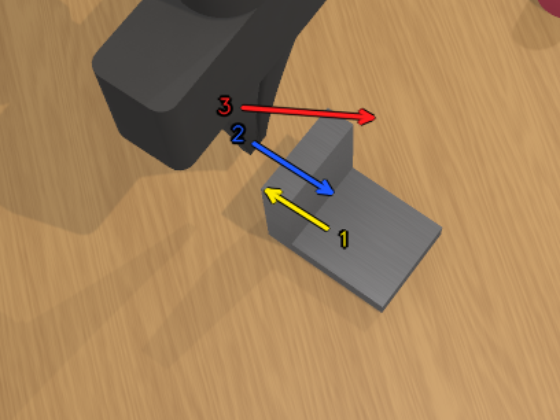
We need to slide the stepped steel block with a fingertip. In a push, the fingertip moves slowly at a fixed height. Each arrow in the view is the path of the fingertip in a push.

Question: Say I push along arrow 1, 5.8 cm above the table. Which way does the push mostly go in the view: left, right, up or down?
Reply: left

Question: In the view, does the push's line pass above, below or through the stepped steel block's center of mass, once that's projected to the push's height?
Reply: Below it

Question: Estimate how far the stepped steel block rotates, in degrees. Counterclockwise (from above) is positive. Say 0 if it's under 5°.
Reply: -25
